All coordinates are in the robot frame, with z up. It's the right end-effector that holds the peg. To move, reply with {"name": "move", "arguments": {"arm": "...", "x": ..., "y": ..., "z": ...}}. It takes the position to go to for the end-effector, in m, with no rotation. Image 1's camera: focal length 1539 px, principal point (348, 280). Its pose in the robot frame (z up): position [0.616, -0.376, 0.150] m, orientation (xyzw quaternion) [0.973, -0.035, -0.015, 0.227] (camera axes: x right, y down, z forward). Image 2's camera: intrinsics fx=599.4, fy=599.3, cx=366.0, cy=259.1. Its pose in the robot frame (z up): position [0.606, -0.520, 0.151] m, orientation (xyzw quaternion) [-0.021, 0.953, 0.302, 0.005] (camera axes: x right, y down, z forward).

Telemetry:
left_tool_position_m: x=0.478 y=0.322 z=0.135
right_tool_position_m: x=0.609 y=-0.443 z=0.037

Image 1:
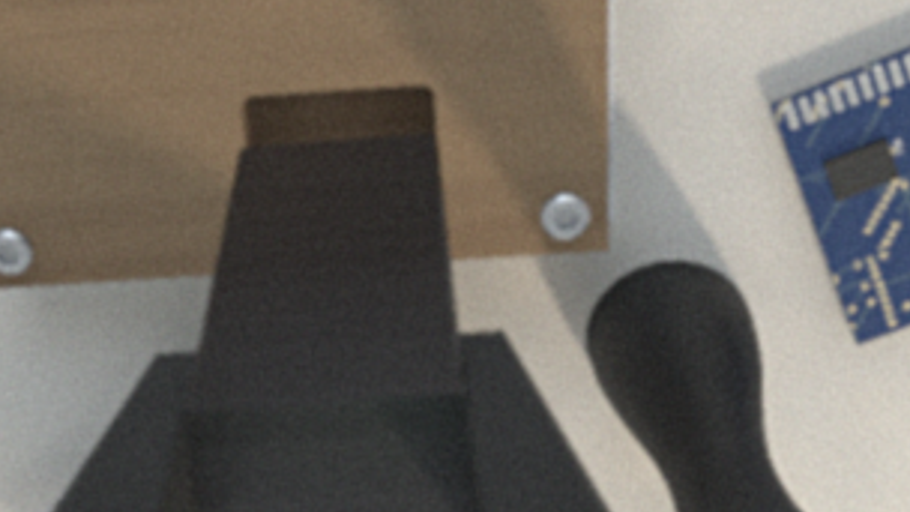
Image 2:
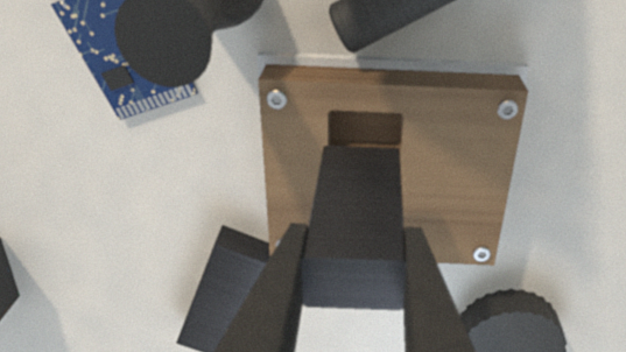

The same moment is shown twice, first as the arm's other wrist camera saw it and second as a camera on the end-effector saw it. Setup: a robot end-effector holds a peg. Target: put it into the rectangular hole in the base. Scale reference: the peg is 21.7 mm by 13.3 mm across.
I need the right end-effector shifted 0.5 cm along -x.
{"name": "move", "arguments": {"arm": "right", "x": 0.604, "y": -0.443, "z": 0.037}}
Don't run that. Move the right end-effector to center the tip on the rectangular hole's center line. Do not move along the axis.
{"name": "move", "arguments": {"arm": "right", "x": 0.608, "y": -0.445, "z": 0.037}}
